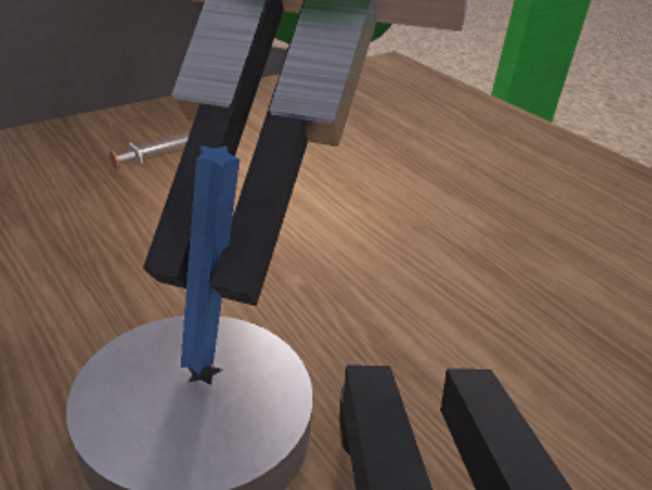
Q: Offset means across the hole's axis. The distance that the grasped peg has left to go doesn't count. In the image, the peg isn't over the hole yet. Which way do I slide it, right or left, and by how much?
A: Right, 2 mm

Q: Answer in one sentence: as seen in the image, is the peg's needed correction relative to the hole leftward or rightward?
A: Its needed correction is rightward.

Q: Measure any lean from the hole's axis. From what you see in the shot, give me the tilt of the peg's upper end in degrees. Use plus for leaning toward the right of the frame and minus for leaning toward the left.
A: 7.9°

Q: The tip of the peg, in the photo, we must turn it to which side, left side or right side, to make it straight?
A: right

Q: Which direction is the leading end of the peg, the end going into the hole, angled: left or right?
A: left

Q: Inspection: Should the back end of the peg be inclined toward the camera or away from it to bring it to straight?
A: The back end should be inclined 2.8° away from the camera.

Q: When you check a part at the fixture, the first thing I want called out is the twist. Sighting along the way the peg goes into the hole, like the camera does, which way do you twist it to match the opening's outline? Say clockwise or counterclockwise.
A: counterclockwise

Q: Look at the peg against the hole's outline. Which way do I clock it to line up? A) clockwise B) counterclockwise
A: B

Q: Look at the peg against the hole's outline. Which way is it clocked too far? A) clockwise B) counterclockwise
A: A
